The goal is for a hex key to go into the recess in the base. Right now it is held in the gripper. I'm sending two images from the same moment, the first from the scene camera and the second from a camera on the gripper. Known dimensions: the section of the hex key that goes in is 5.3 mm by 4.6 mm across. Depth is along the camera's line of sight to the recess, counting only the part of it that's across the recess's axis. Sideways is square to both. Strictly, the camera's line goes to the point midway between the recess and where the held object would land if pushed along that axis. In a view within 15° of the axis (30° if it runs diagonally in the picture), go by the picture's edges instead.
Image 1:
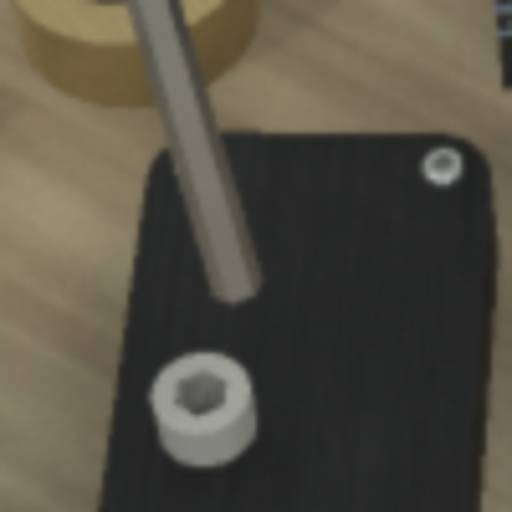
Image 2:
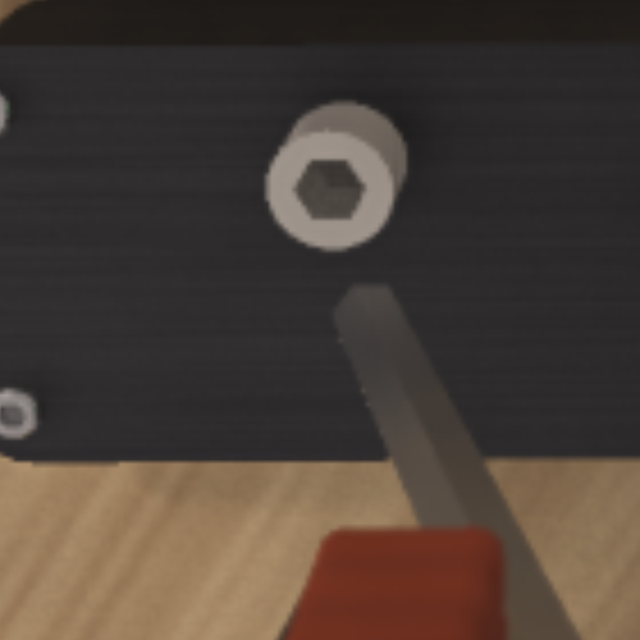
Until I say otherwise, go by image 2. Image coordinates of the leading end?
(365, 314)
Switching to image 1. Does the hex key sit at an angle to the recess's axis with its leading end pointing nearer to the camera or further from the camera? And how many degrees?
Nearer, 22°
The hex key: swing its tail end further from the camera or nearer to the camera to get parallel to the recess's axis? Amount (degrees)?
Nearer, 22°
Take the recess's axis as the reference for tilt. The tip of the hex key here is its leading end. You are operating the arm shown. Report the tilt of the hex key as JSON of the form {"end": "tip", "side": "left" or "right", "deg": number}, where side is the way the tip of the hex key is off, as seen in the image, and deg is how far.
{"end": "tip", "side": "right", "deg": 5}
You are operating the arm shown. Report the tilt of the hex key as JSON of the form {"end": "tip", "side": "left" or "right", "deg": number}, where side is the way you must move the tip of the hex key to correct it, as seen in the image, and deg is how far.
{"end": "tip", "side": "left", "deg": 5}
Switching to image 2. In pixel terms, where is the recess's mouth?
(330, 190)
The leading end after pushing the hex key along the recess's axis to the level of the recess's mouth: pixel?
(394, 244)
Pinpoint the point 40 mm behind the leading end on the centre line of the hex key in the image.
(471, 535)
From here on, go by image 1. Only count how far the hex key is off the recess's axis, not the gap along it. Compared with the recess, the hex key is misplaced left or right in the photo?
Right
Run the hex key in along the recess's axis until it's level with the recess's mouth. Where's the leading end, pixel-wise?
(251, 354)
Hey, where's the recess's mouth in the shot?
(201, 393)
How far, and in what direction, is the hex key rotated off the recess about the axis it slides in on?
12 degrees clockwise
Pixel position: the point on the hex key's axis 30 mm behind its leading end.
(166, 46)
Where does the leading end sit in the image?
(239, 291)
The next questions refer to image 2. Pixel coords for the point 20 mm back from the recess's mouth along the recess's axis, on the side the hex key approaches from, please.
(266, 312)
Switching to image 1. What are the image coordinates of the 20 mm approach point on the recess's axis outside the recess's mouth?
(177, 282)
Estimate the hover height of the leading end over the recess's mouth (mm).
12 mm
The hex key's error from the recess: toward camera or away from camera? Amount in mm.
Away from camera, 4 mm.
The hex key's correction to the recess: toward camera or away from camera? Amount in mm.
Toward camera, 4 mm.
